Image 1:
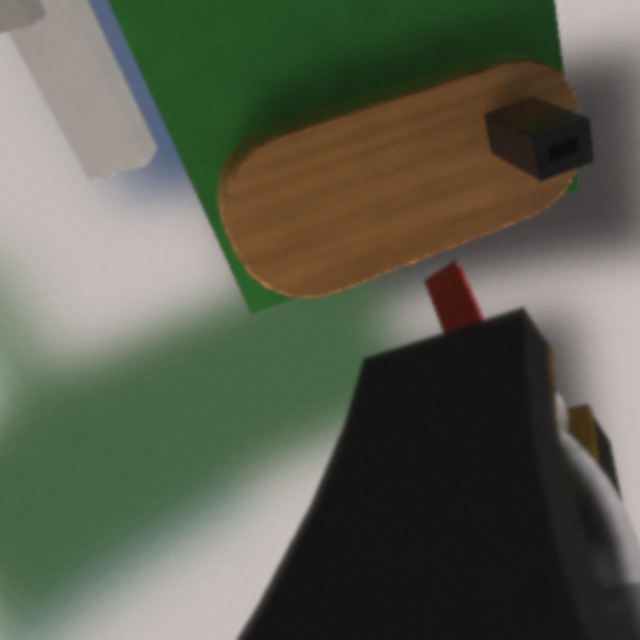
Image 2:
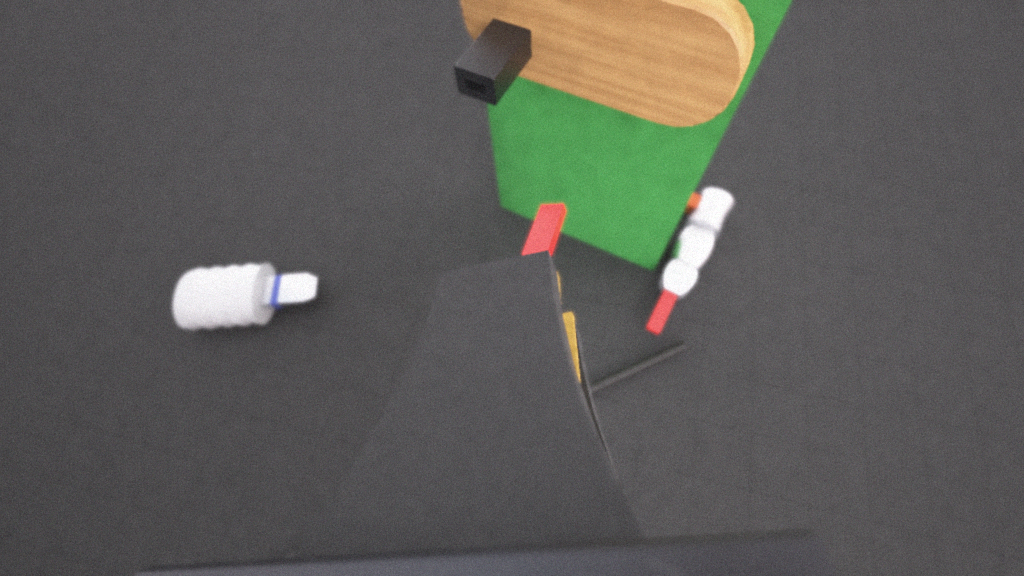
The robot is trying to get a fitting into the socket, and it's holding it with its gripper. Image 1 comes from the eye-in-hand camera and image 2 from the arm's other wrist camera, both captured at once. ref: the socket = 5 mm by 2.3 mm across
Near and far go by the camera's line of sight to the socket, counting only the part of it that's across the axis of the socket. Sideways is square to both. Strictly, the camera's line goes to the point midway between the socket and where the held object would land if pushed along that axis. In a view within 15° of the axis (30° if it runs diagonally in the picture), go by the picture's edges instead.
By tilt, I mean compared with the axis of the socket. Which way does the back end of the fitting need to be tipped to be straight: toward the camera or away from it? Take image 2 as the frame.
The back end needs to be tipped away from the camera.
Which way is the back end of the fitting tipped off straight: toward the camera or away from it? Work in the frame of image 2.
The back end is tipped toward the camera.
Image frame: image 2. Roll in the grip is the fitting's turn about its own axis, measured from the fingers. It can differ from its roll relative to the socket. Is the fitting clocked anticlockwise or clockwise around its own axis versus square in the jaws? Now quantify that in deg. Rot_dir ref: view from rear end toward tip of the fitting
3° anticlockwise
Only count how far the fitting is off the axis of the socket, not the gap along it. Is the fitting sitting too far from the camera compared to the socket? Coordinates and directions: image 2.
No
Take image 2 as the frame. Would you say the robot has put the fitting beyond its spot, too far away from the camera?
No
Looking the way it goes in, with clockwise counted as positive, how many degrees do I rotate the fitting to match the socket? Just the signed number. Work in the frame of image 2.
+22
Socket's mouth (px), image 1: [564, 149]
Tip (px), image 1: [443, 274]
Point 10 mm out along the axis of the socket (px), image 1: [600, 166]
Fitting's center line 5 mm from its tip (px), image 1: [453, 299]
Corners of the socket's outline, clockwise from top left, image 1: [548, 147], [577, 136], [579, 151], [550, 162]
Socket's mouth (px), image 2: [475, 86]
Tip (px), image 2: [553, 207]
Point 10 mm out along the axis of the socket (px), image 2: [450, 118]
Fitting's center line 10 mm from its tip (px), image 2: [538, 249]
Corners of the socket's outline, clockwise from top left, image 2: [464, 78], [484, 85], [486, 94], [466, 87]
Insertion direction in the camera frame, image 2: [0.47, -0.81, 0.36]
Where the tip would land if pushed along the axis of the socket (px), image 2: [600, 128]
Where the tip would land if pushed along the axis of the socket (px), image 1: [387, 218]
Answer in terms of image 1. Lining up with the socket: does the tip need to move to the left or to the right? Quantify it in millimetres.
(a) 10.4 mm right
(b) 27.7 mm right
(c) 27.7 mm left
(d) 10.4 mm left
b
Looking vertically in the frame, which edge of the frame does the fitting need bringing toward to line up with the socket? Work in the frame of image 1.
The top edge
